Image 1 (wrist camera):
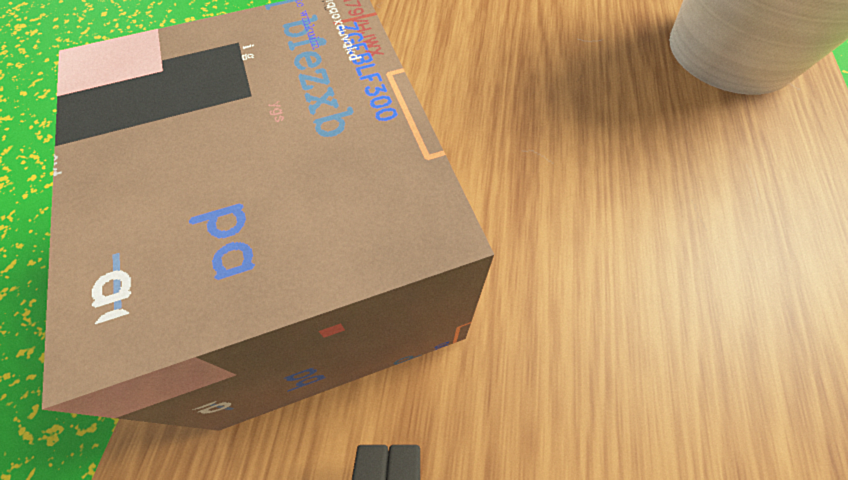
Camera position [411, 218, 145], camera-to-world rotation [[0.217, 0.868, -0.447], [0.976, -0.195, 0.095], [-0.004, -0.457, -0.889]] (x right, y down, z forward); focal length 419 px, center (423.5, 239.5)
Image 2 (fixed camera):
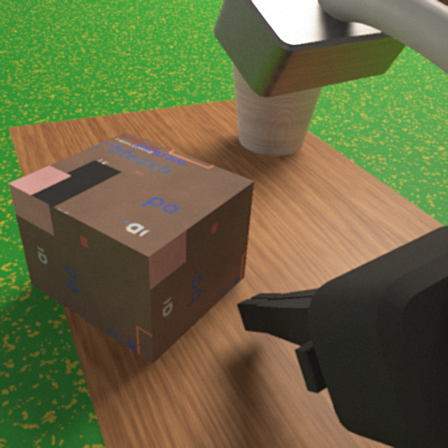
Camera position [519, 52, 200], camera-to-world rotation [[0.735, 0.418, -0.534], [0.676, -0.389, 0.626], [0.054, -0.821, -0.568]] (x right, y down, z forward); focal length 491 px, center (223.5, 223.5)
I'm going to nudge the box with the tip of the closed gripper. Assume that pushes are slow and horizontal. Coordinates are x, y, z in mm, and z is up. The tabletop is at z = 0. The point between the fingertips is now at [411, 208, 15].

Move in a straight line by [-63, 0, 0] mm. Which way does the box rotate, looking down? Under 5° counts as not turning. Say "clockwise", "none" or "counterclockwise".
counterclockwise
